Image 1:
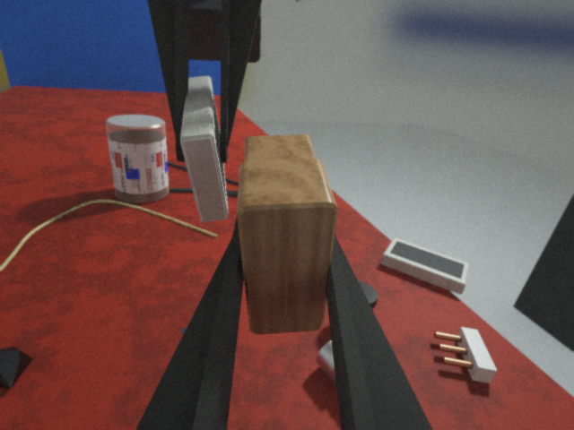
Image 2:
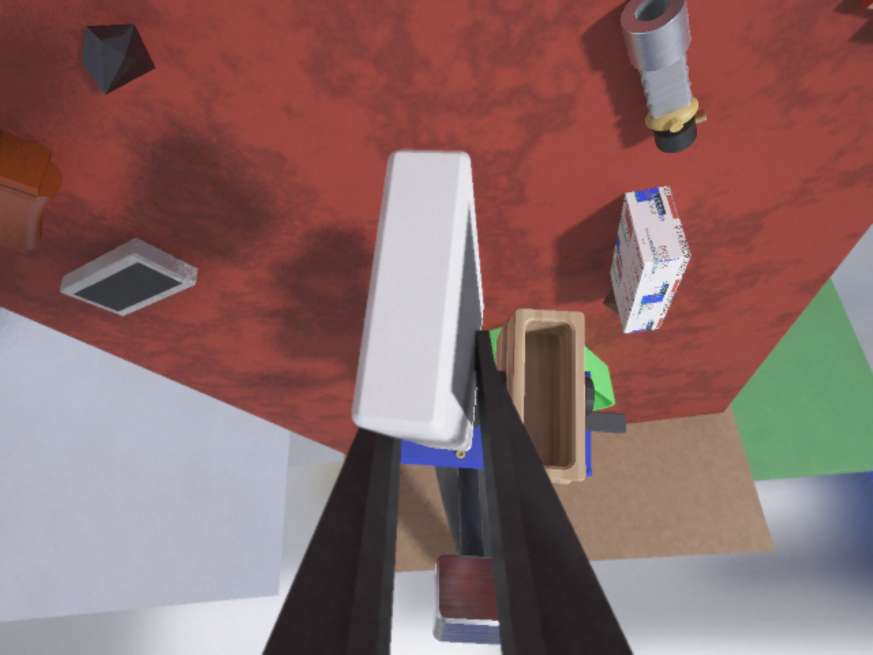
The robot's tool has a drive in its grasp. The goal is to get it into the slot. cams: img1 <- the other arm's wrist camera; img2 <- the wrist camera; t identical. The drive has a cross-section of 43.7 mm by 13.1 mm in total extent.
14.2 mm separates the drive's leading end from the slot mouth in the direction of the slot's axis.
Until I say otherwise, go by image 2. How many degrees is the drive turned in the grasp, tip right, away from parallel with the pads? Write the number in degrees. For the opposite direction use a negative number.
6
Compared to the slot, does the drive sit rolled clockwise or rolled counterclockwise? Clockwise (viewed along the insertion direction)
Clockwise
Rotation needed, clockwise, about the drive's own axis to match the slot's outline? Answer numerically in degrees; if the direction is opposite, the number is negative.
-2
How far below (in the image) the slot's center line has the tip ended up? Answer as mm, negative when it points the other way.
-3.5
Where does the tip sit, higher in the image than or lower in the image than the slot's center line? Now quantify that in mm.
Higher, 3.5 mm
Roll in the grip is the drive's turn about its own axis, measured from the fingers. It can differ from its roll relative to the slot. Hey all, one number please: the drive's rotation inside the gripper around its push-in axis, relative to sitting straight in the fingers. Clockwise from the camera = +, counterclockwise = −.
7°
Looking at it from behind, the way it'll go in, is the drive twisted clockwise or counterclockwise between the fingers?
clockwise
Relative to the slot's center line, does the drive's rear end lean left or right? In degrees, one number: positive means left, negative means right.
6
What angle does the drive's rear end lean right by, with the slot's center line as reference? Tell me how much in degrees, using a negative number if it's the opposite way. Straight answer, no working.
-6
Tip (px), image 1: (206, 184)
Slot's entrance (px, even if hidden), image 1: (278, 197)
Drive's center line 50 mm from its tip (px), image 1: (205, 133)
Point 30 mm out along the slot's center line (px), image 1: (274, 159)
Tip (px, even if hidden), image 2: (455, 372)
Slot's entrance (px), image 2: (548, 390)
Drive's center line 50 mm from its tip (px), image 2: (435, 327)
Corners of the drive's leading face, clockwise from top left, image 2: (444, 303), (478, 306), (466, 446), (430, 442)
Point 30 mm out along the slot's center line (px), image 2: (571, 374)
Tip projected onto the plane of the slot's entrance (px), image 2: (454, 379)
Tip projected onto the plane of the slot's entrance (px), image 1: (202, 203)
